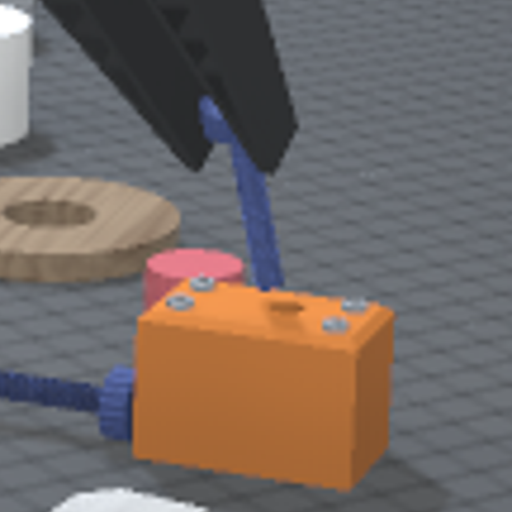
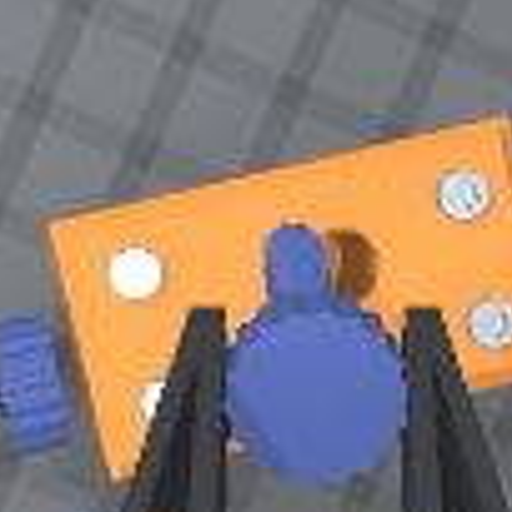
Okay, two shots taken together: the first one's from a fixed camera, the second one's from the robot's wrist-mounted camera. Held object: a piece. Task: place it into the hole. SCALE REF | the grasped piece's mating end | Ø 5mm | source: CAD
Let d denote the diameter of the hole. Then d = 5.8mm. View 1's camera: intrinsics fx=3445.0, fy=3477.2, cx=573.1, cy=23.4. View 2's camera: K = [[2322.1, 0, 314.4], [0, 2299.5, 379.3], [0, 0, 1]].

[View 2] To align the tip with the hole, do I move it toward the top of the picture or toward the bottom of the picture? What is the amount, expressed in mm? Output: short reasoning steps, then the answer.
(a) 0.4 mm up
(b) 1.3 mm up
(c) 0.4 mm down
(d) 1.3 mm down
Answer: Tip at (293, 251), hole at (344, 266)
Gap along the axis ≈ 2.6 mm
Pushed straight in, it lands at (289, 250)
Its miss has a component of 16.0 px toward the top of the picture
Scale that way ≈ 12.55 px/mm
Offset = 16.0 / 12.55 = 1.3 mm
So: d

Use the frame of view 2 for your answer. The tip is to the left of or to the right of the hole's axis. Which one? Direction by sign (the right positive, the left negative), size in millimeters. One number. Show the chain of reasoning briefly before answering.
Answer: Tip at (293, 251), hole at (344, 266)
Gap along the axis ≈ 2.6 mm
Pushed straight in, it lands at (289, 250)
Its miss has a component of 54.9 px to the left
Scale that way ≈ 12.54 px/mm
Offset = 54.9 / 12.54 = 4.4 mm
So: -4.4

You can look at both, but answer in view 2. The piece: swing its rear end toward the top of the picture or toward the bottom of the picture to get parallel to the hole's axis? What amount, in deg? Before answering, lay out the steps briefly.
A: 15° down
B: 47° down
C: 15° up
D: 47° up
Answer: Tip at (293, 251)
30 mm back along its center line: (313, 378)
If it were straight, that would be at (352, 260)
The difference has a component of 119.1 px toward the bottom of the picture
At about 15.16 px/mm, that's 119.1 / 15.16 = 7.9 mm
Its rear end leans asin(7.9 / 30) = 15° that way, so its tip points toward the top of the picture
So: C

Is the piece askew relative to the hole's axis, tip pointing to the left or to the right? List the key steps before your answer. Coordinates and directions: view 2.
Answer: Tip at (293, 251)
30 mm back along its center line: (313, 378)
If it were straight, that would be at (352, 260)
The difference has a component of 35.8 px to the left
At about 15.17 px/mm, that's 35.8 / 15.17 = 2.4 mm
Its rear end leans asin(2.4 / 30) = 5° that way, so its tip points to the right
So: Right

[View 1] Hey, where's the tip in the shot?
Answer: (270, 284)

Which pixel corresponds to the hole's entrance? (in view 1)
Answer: (287, 306)

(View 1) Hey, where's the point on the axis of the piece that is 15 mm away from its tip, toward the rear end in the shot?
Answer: (255, 204)

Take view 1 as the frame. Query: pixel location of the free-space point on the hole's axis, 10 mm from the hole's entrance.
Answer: (290, 248)

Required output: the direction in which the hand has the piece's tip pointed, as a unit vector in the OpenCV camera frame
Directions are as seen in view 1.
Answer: [0.13, 0.90, 0.42]

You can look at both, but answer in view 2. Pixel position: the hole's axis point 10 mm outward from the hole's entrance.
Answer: (364, 270)

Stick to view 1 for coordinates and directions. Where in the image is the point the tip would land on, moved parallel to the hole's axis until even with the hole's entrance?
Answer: (269, 299)
